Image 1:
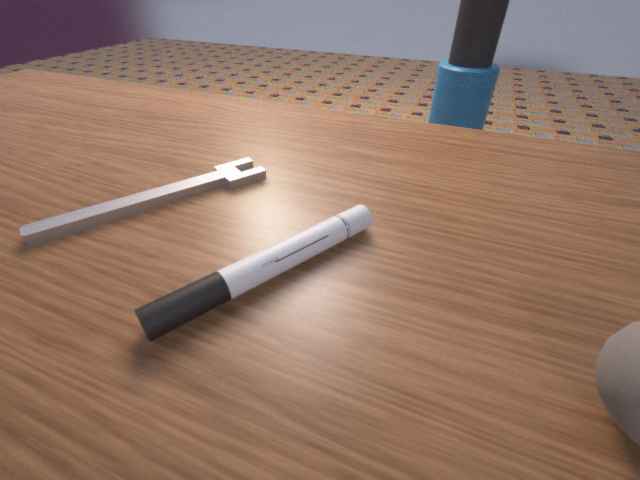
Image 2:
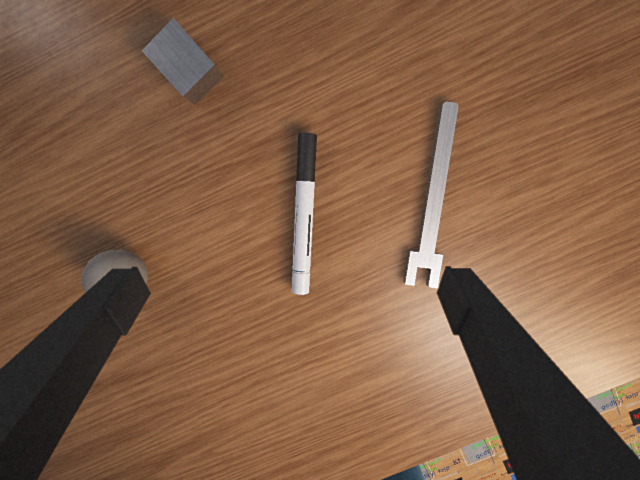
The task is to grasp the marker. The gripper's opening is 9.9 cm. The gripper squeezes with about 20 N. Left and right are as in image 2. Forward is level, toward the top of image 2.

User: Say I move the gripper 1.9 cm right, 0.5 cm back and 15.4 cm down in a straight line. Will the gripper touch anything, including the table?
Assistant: No.
